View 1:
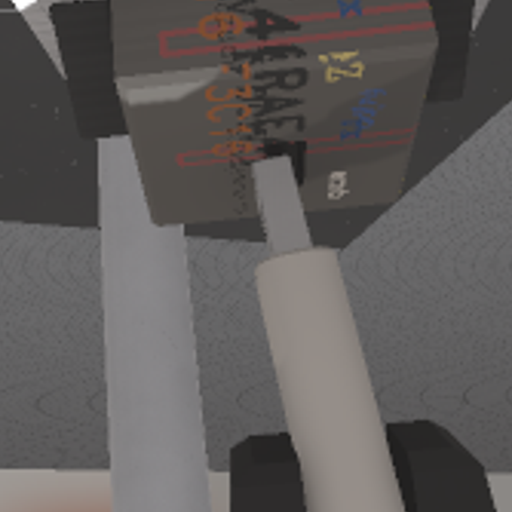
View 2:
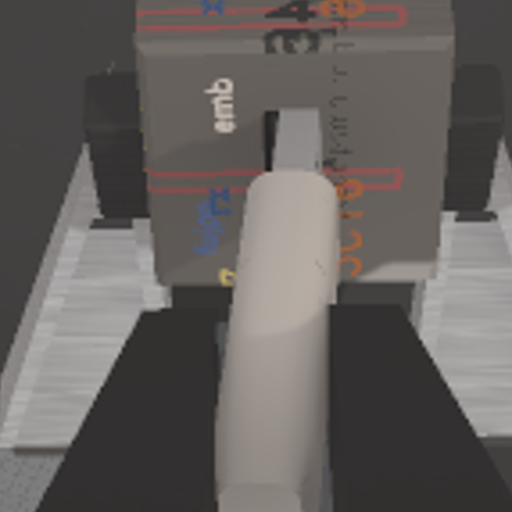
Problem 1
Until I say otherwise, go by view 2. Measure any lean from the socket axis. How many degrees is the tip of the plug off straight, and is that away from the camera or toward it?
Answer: 4°, away from the camera
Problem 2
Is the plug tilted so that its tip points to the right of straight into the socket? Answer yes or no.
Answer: yes
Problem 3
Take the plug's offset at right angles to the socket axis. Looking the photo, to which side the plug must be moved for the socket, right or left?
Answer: Left
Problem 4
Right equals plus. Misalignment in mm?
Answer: 1.8 mm
